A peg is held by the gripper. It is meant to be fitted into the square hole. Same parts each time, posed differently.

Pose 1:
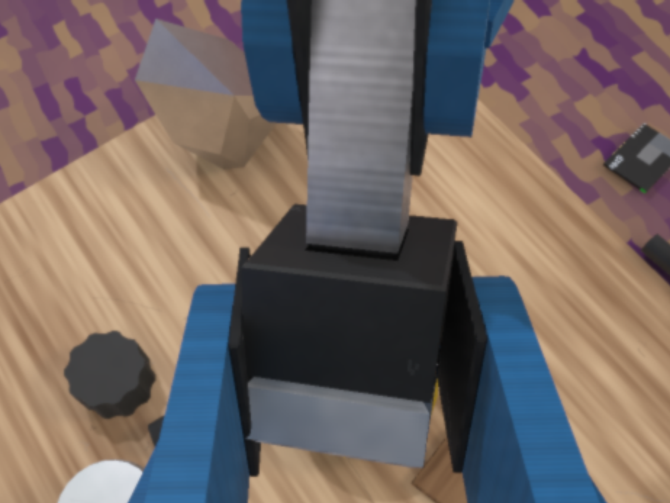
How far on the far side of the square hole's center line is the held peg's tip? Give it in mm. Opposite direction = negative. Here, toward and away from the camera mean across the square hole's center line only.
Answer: 0.0
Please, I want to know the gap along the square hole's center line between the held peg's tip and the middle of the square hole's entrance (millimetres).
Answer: 0.2 mm

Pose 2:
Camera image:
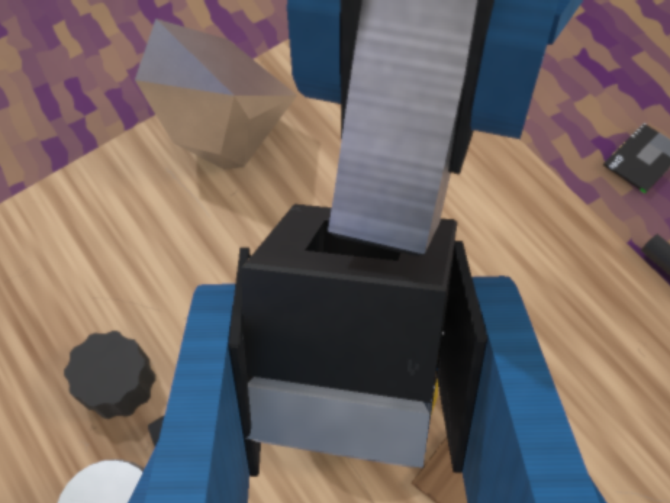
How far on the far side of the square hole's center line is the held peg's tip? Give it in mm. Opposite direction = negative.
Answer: -4.4
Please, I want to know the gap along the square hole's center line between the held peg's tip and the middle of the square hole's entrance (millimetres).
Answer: 2.6 mm

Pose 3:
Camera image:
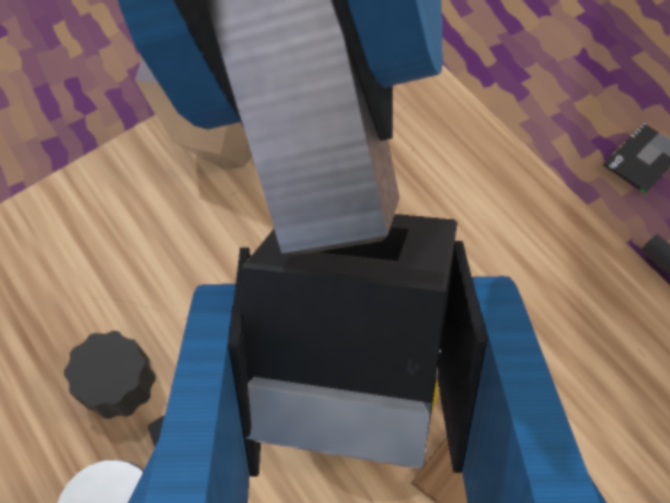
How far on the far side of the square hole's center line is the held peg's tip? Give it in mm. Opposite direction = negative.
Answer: -11.7
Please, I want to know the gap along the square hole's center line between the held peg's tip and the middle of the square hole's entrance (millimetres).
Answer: 5.2 mm

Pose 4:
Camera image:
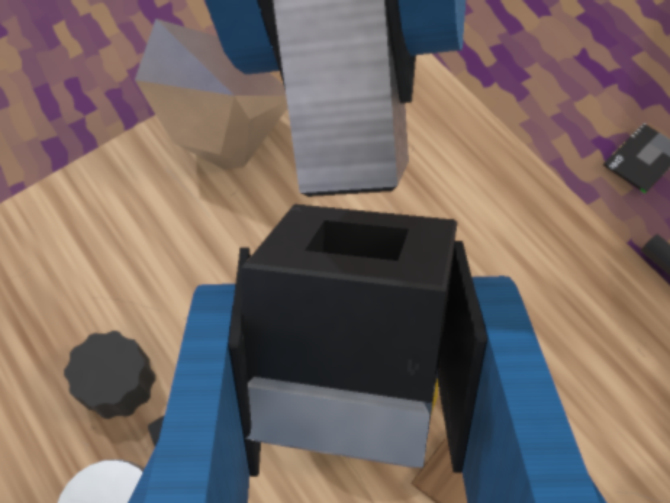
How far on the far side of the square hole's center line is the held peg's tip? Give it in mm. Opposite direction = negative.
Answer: -2.4
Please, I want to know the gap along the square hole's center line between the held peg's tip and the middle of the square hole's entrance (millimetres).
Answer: 7.2 mm

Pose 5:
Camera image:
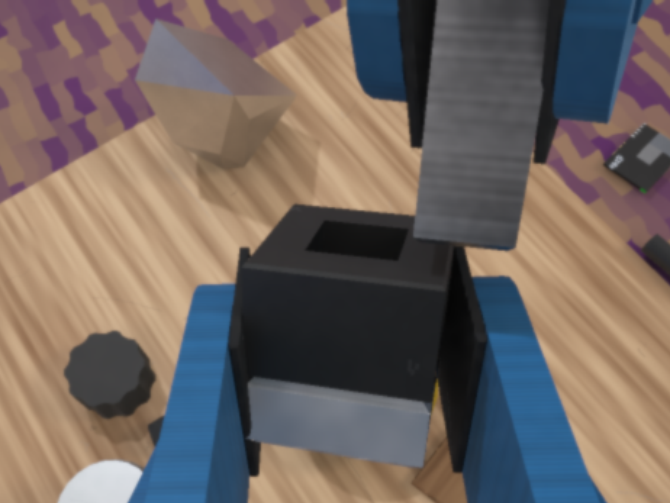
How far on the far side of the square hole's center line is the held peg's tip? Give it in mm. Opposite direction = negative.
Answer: -4.0
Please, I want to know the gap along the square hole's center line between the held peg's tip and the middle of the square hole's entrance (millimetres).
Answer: 3.0 mm

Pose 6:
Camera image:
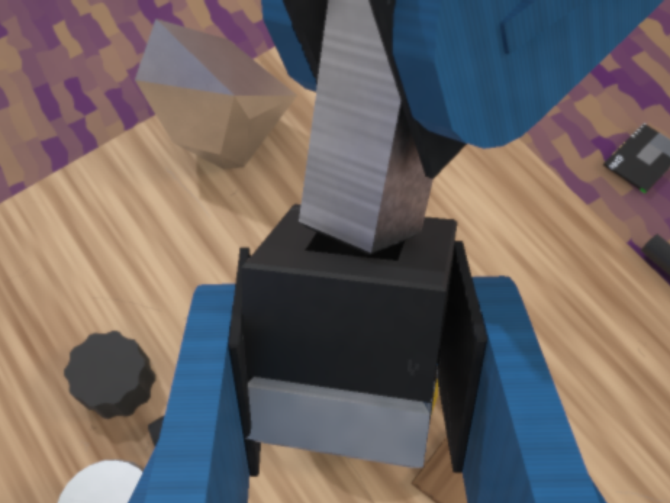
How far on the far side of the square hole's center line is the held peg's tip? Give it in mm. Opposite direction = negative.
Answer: -0.1
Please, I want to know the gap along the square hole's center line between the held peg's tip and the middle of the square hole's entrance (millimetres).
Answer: 0.8 mm

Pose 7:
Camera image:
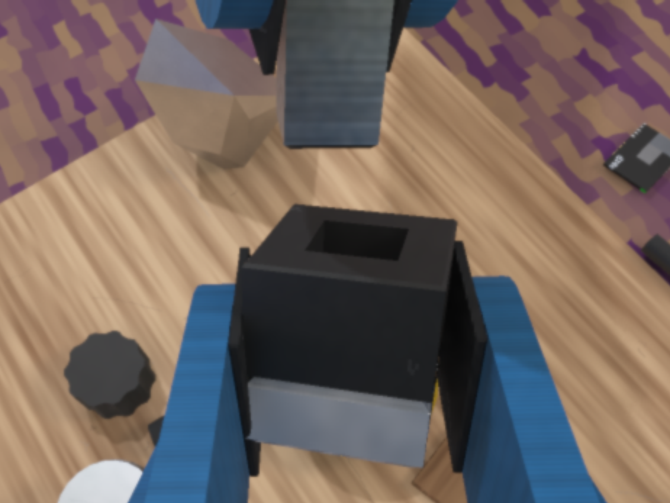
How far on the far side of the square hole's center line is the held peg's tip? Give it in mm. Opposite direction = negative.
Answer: +3.0
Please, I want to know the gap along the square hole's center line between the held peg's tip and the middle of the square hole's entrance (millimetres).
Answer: 11.0 mm

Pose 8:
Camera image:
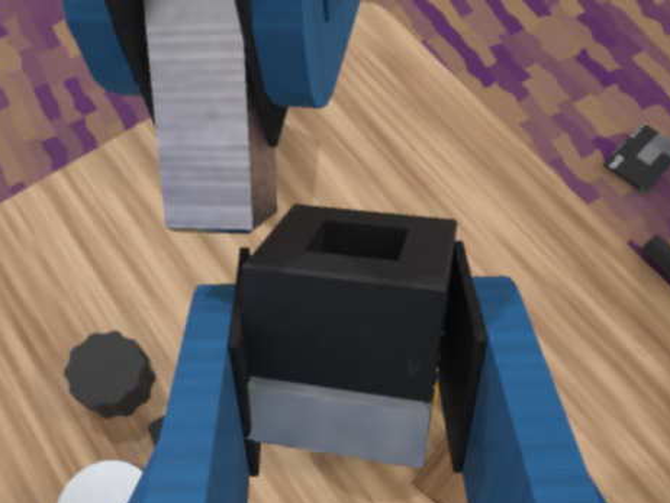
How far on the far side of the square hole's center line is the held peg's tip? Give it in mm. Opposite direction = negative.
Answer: +1.2
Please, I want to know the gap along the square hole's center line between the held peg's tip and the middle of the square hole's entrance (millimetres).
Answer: 1.0 mm
